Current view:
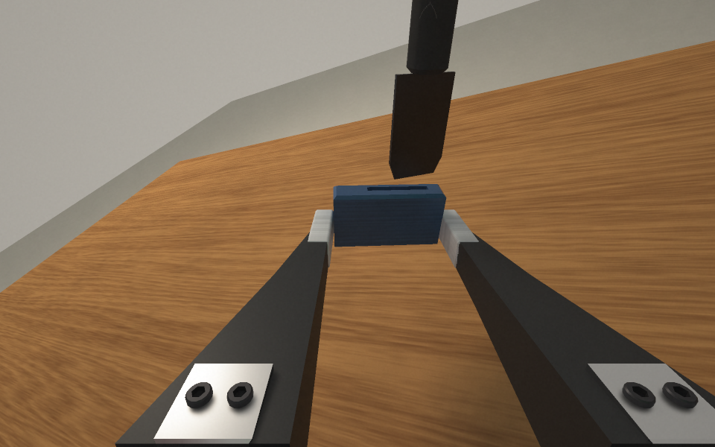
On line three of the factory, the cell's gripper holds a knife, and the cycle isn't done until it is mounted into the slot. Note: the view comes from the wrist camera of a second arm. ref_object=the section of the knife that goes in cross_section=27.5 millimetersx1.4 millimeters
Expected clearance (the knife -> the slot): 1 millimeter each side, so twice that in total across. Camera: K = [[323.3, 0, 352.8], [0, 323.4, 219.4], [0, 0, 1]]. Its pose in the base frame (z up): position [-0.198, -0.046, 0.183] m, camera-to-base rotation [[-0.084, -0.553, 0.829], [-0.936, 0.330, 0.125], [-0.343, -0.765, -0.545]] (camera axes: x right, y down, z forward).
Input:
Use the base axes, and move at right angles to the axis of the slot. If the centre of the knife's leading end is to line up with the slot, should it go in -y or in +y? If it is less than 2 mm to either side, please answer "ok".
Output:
+y
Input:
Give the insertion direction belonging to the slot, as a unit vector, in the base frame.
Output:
[0.00, 0.35, -0.94]
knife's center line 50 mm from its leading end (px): (428, 58)
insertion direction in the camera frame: [-0.01, 0.83, 0.55]
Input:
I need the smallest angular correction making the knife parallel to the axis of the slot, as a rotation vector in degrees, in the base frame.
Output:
[0, -2, -1]
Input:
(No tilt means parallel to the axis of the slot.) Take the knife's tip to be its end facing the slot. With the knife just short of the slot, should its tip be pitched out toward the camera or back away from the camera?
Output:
Back away from the camera
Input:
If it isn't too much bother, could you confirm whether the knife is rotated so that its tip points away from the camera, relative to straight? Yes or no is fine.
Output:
No
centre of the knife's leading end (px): (414, 175)
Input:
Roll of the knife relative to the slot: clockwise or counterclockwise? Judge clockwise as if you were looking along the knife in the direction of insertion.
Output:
counterclockwise
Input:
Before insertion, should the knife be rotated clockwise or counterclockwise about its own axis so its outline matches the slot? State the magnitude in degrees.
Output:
clockwise, 19°
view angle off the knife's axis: 66°
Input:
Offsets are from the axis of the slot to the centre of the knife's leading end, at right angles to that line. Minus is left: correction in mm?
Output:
-7 mm
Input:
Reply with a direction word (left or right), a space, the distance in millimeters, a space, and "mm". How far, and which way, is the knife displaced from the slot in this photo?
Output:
right 7 mm
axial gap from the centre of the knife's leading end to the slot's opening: 7 mm
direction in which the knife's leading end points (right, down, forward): [-0.01, 0.85, 0.53]
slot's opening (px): (397, 188)
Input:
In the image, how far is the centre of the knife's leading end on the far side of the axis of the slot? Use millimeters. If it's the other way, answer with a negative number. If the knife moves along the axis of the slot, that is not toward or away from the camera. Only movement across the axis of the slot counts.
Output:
2
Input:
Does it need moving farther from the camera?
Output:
No.
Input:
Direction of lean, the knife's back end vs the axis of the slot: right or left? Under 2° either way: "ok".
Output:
ok
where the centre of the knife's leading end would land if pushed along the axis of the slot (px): (412, 188)
